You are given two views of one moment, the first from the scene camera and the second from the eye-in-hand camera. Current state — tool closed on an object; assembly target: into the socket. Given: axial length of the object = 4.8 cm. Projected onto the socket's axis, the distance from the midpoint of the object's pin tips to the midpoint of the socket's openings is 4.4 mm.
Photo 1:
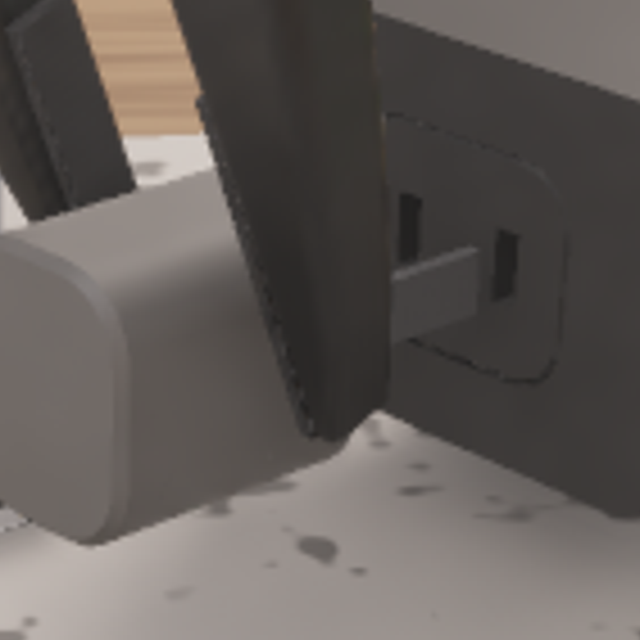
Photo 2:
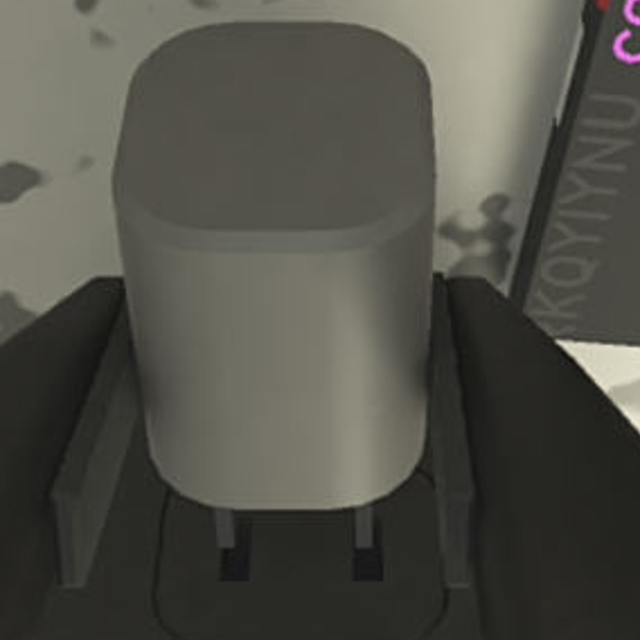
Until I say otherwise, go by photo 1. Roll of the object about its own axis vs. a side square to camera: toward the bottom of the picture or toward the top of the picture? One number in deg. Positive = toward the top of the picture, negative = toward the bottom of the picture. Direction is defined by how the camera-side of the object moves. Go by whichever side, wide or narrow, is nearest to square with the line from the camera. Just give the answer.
-30.1

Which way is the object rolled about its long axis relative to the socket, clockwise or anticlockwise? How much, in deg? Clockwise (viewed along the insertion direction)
0.0°

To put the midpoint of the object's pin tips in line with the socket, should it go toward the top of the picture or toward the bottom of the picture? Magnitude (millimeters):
Down, 0.1 mm

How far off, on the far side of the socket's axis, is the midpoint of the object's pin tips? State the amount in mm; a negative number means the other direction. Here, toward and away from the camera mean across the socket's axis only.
-0.5

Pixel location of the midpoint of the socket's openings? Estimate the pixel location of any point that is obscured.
[456, 250]

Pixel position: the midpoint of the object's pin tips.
[426, 259]

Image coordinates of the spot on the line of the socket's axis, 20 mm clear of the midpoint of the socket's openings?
[302, 303]

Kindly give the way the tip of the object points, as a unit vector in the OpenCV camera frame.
[0.79, -0.34, 0.51]

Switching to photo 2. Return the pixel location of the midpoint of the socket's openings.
[302, 547]

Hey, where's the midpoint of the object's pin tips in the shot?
[296, 522]

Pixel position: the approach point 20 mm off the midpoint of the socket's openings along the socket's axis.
[295, 410]

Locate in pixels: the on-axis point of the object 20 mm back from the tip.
[289, 379]

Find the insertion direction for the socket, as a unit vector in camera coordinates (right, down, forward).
[0.00, 0.73, 0.68]

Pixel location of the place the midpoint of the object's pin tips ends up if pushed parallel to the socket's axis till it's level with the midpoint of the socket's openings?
[297, 550]

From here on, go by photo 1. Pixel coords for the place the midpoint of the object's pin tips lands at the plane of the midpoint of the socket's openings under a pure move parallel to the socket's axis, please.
[459, 248]
